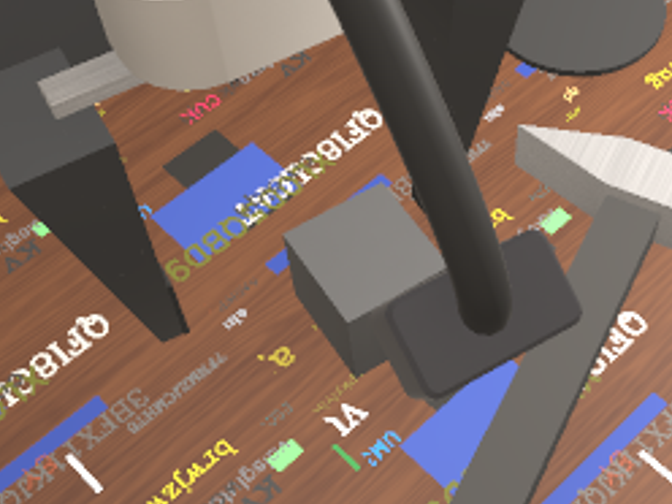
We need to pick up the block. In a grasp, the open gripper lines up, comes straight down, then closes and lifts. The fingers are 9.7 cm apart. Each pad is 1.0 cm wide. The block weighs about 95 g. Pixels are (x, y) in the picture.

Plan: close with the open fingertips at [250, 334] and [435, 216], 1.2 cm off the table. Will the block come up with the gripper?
Yes
